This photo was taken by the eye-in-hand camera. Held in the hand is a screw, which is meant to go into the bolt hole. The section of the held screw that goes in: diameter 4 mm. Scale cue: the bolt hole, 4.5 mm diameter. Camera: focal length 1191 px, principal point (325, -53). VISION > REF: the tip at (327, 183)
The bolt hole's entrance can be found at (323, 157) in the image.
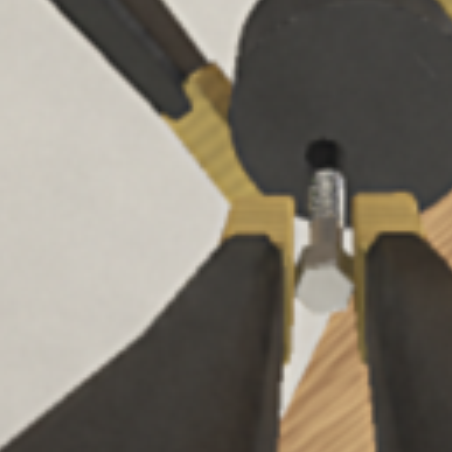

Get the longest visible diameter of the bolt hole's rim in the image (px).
36
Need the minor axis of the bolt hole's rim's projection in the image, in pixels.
32
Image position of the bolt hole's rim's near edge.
(323, 141)
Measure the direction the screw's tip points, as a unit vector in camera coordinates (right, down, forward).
[0.02, -0.35, 0.94]
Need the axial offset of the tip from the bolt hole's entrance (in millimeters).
4.3
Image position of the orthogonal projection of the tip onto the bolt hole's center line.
(323, 176)
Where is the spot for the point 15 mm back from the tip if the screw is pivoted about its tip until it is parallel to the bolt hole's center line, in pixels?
(328, 257)
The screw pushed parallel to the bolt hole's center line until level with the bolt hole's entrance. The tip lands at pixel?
(326, 165)
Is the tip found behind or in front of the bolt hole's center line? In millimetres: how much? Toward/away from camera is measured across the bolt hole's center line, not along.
1.1 mm behind
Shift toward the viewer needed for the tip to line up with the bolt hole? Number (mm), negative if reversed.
1.1
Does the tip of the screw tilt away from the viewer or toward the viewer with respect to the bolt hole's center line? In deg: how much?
0.0°
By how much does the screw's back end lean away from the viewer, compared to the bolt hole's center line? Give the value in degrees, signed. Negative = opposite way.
0.0
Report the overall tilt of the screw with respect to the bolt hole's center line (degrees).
1.5
